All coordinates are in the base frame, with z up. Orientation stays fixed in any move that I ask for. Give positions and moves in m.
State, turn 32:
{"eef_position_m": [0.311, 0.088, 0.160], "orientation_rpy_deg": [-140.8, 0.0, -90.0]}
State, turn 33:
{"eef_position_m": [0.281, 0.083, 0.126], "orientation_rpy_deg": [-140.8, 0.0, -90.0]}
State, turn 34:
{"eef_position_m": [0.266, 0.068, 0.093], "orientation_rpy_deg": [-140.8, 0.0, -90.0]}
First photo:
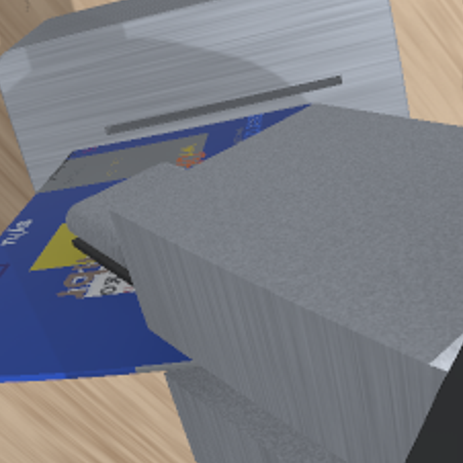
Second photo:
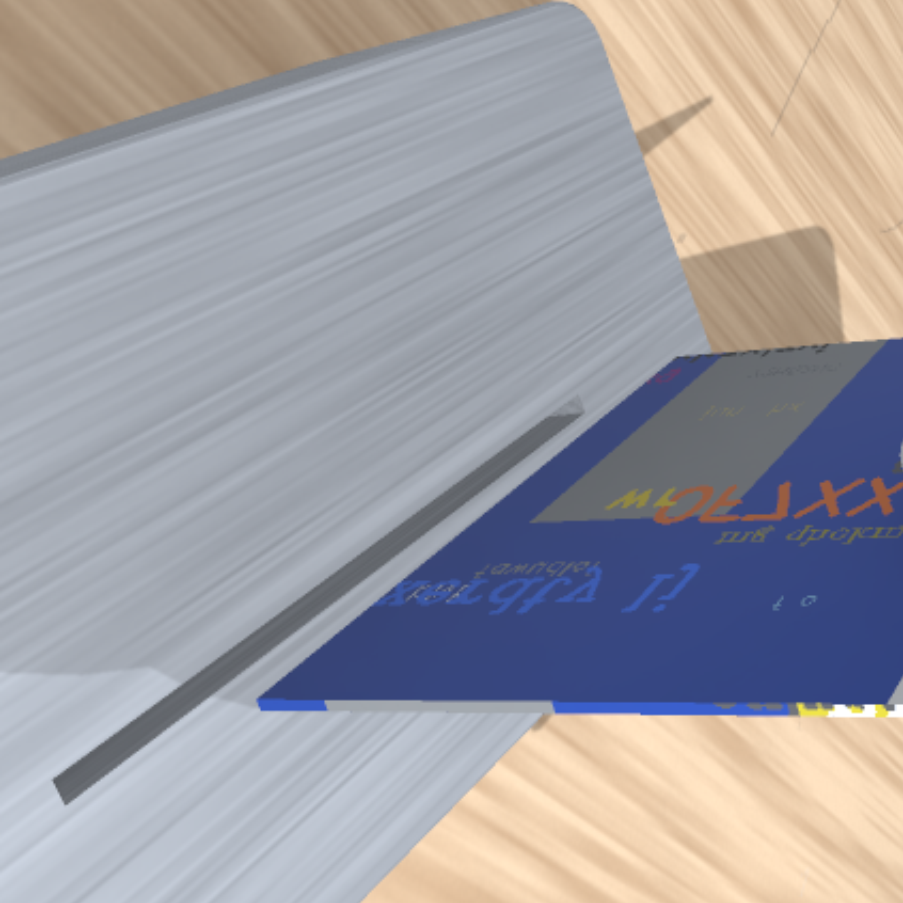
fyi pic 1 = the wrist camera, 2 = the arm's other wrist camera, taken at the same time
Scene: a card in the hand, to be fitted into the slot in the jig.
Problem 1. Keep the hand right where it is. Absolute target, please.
[0.266, 0.068, 0.093]

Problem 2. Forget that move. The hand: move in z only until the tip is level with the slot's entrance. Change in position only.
[0.000, 0.000, -0.009]

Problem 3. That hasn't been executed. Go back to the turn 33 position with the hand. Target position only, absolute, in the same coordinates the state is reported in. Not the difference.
[0.281, 0.083, 0.126]
